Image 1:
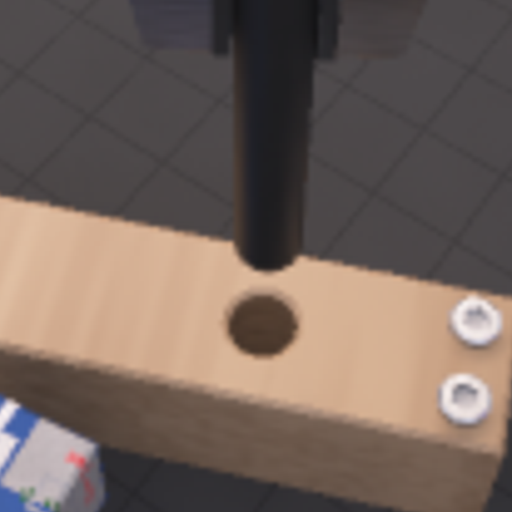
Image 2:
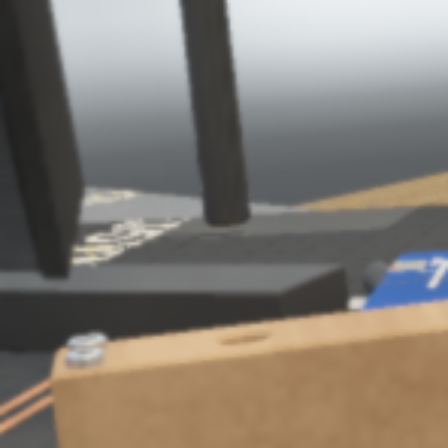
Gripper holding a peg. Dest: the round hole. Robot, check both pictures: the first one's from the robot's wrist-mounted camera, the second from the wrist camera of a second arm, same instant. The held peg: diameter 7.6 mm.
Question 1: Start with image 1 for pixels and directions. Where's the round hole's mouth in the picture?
x=262, y=322

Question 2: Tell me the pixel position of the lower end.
x=268, y=246

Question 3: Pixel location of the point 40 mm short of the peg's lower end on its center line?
x=275, y=26

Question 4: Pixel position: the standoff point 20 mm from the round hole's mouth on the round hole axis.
x=266, y=240

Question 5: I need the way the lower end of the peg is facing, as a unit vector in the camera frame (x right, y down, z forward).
[-0.02, 0.62, 0.79]

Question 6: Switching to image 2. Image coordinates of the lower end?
x=228, y=223

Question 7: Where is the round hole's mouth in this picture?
x=243, y=337

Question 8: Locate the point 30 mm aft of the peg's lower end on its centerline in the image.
x=207, y=37

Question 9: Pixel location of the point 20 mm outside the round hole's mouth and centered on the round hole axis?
x=228, y=216

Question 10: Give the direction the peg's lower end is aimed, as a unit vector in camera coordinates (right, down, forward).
[0.09, 0.98, 0.18]

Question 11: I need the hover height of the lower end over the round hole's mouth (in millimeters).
18.8 mm

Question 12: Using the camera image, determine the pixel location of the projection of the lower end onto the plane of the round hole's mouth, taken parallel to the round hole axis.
x=242, y=337

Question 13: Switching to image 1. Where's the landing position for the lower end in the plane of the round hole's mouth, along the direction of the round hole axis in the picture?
x=264, y=323

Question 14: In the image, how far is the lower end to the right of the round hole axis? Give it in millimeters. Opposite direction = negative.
0.2

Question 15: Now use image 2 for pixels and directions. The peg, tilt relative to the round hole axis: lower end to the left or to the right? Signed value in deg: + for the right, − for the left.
0
